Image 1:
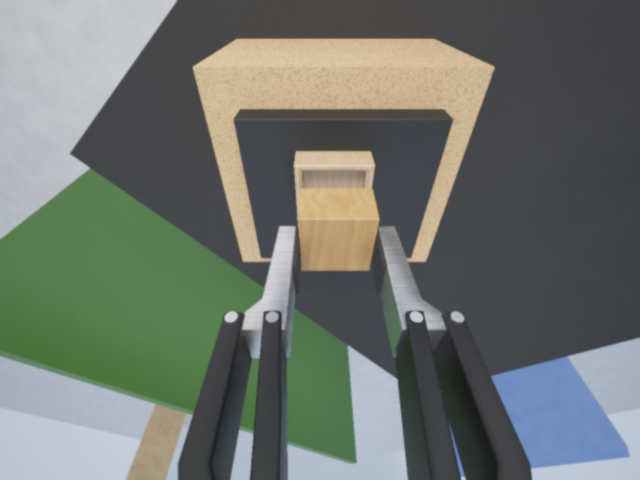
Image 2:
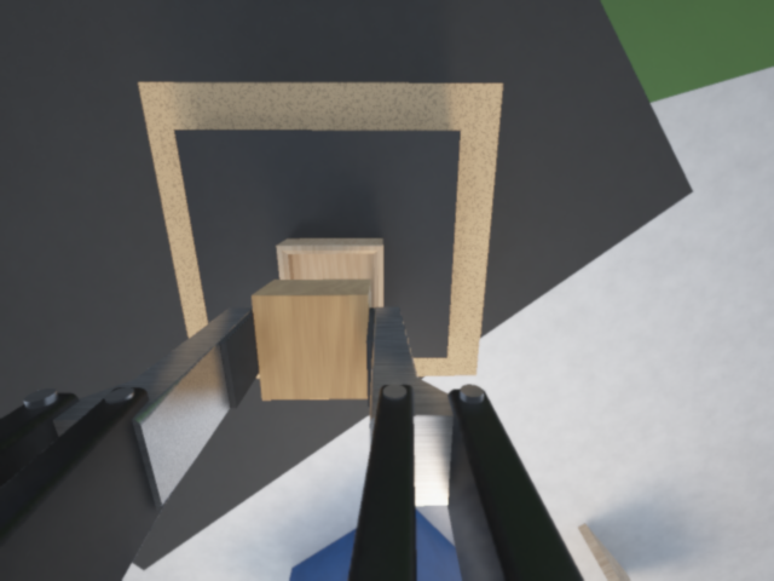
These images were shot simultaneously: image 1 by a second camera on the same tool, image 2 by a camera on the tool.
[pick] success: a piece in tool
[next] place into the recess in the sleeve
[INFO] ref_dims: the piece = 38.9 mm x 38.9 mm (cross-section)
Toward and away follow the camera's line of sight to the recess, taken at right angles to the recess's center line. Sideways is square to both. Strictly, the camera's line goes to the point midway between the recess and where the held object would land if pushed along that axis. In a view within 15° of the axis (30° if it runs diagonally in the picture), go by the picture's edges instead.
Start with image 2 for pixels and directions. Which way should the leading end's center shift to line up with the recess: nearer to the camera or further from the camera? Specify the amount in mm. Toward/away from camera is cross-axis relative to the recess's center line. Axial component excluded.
4 mm nearer
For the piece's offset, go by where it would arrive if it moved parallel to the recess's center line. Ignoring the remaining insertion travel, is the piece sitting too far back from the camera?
Yes.
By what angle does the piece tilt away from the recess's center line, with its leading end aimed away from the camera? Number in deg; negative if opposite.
3
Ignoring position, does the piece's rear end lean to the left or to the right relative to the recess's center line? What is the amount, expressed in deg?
1° left
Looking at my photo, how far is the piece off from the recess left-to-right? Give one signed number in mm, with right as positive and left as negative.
+2 mm
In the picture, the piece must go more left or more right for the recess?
More left
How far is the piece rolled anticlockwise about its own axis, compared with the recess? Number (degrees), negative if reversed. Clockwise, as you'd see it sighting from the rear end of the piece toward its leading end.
0
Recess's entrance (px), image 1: (333, 199)
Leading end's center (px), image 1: (335, 216)
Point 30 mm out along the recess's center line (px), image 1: (335, 228)
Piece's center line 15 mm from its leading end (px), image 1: (336, 233)
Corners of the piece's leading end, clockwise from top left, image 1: (300, 188), (372, 188), (364, 239), (303, 239)
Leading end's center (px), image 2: (325, 324)
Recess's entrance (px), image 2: (332, 296)
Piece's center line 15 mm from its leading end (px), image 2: (318, 338)
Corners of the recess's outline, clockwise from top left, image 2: (286, 254), (373, 254), (374, 333), (294, 334)
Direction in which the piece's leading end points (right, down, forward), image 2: [-0.01, -0.25, 0.97]
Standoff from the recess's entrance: 24 mm
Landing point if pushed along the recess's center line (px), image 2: (332, 305)
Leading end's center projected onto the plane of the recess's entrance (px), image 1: (333, 193)
